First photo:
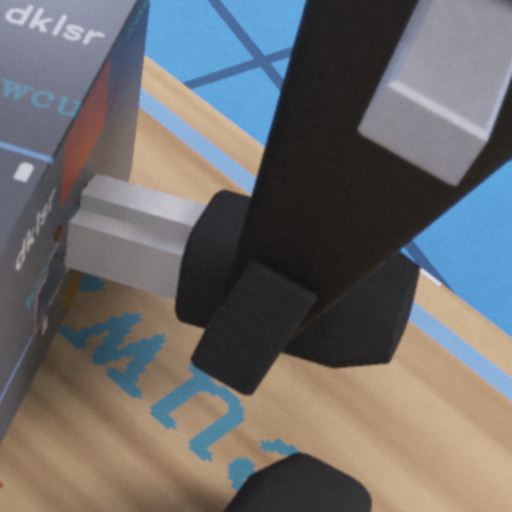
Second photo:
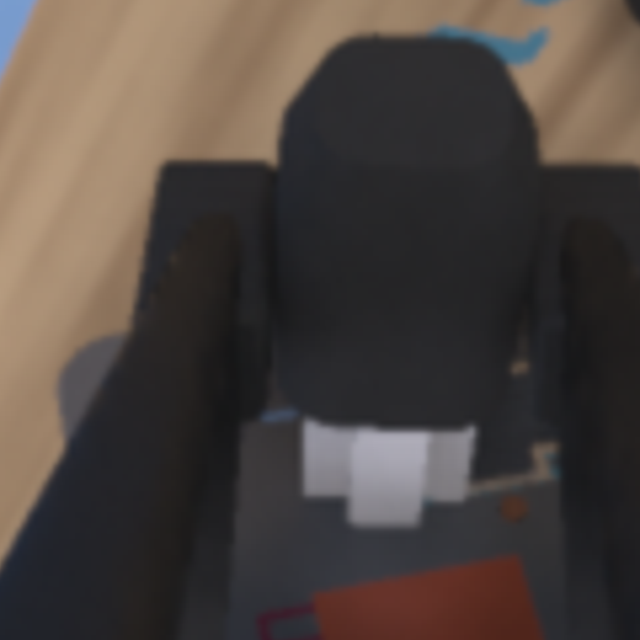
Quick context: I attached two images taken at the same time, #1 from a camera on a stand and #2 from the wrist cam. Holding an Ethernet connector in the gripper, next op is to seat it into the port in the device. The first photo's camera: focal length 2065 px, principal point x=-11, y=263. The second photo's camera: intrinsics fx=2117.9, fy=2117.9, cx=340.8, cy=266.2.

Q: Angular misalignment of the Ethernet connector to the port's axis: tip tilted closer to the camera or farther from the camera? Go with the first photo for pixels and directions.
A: farther
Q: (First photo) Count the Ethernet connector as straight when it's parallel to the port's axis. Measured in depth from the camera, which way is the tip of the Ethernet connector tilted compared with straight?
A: Away from the camera
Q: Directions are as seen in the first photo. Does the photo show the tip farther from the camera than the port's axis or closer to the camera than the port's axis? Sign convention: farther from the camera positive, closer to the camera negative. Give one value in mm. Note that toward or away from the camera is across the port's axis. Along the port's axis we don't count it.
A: 3
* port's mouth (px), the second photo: x=484, y=416
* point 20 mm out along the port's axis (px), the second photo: x=495, y=246
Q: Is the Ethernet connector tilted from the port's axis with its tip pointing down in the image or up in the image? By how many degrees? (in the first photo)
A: down, 1°
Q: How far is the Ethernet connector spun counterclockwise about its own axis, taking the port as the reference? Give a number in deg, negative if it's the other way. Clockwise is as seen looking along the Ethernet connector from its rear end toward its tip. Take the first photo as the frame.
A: -13
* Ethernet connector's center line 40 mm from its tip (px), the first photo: x=397, y=312
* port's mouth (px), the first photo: x=53, y=278
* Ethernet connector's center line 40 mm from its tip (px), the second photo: x=413, y=108
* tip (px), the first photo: x=83, y=219
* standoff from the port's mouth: 1 mm
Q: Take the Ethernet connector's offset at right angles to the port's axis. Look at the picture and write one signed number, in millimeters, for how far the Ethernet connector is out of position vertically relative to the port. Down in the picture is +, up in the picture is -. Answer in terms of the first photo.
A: -8 mm
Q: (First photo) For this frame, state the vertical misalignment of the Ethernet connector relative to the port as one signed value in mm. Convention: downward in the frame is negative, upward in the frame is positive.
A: +8 mm
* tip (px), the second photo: x=384, y=460
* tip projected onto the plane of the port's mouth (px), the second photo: x=384, y=464
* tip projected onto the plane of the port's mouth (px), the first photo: x=78, y=218
